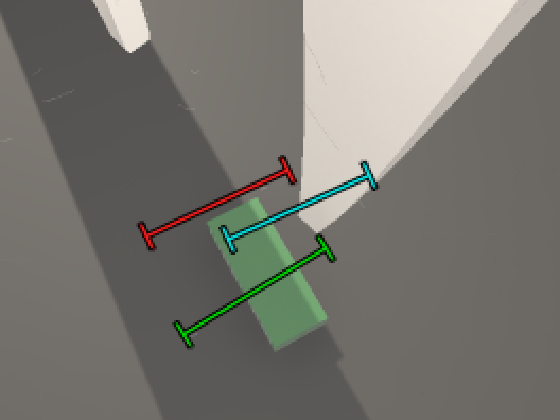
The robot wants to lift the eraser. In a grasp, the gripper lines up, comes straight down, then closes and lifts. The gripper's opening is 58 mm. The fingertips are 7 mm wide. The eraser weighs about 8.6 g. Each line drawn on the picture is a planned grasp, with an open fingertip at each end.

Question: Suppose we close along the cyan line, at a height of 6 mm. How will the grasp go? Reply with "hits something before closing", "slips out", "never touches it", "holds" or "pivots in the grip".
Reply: hits something before closing
